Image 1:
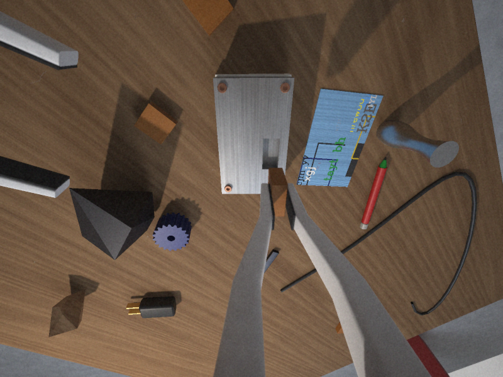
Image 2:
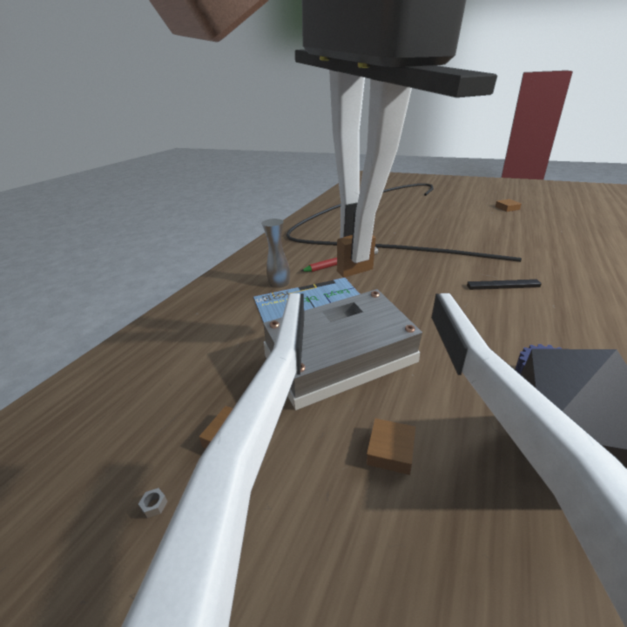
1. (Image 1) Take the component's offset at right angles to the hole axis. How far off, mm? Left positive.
1.6 mm
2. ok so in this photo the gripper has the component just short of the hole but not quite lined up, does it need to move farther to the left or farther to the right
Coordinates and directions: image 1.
farther to the right
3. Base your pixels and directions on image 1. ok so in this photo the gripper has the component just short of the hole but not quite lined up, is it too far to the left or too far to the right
too far to the left
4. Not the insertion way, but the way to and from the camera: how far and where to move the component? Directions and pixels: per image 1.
7.0 mm closer to the camera
